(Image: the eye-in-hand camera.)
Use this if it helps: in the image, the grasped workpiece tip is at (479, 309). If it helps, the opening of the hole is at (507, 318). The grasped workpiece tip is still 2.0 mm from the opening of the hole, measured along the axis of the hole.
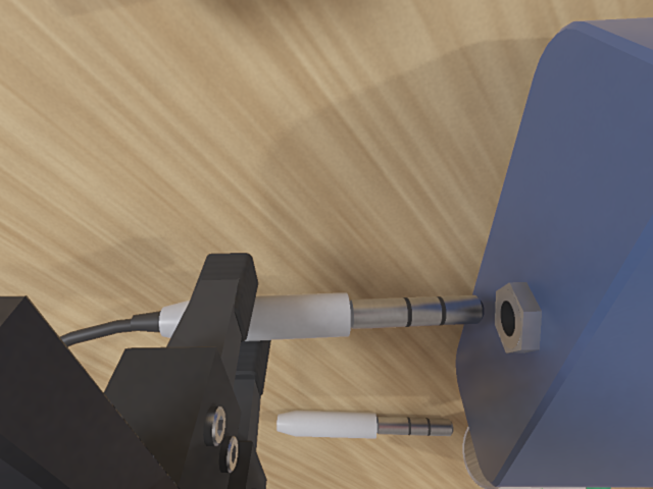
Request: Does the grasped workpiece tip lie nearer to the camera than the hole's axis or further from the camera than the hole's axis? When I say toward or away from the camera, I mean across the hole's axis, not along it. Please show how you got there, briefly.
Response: Tip at (479, 309), hole at (507, 318)
Gap along the axis ≈ 2.0 mm
Pushed straight in, it lands at (488, 309)
Its miss has a component of 18.3 px further from the camera
Scale that way ≈ 1.81 px/mm
Offset = 18.3 / 1.81 = 10.1 mm
Final answer: further

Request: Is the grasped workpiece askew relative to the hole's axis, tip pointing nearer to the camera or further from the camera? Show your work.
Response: If it were straight, the grasped workpiece would be seen about 72° from end-on
It's seen about 63° from end-on
Its rear end leans 72 - 63 = 9° nearer to the camera, so its tip points further from the camera
Final answer: further

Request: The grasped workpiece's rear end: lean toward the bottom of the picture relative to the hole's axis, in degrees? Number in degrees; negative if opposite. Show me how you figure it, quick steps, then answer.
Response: Tip at (479, 309)
50 mm back along its center line: (253, 318)
If it were straight, that would be at (258, 313)
The difference has a component of 5.1 px toward the bottom of the picture
At about 4.59 px/mm, that's 5.1 / 4.59 = 1.1 mm
Its rear end leans asin(1.1 / 50) = 1° that way, so its tip points toward the top of the picture
Final answer: +1

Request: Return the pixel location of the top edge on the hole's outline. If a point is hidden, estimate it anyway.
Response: (505, 300)

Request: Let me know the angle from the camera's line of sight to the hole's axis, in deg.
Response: 68°

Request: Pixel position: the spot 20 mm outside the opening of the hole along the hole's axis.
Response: (405, 320)

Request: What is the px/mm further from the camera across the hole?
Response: 2.1

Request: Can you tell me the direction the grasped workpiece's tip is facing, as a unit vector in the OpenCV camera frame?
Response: [0.99, -0.02, 0.10]
